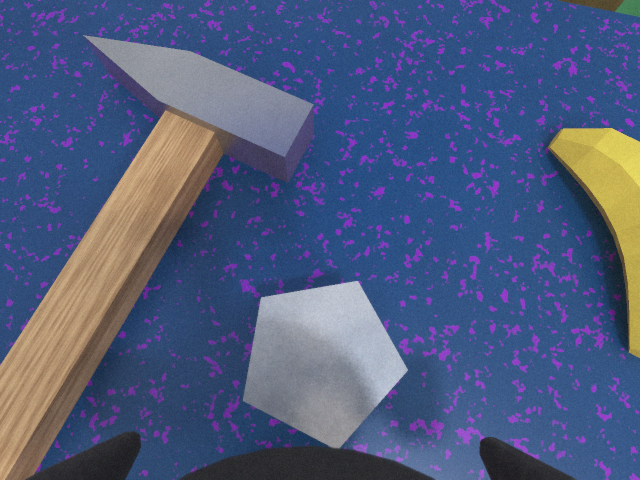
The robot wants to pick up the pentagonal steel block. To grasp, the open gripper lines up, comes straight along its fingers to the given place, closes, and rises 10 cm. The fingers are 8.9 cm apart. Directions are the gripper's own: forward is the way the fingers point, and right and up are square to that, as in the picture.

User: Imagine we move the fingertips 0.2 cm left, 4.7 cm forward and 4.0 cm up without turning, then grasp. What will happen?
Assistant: The fingers miss it, and close on air.

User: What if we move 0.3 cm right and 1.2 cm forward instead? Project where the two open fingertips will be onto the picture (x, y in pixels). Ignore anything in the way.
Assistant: (166, 417) and (475, 423)

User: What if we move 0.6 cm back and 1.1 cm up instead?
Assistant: (129, 413) and (491, 419)

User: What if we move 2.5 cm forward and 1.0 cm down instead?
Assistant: (170, 425) and (450, 429)

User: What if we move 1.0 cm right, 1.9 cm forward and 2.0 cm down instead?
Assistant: (196, 466) and (485, 471)

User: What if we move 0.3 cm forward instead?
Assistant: (145, 434) and (475, 440)
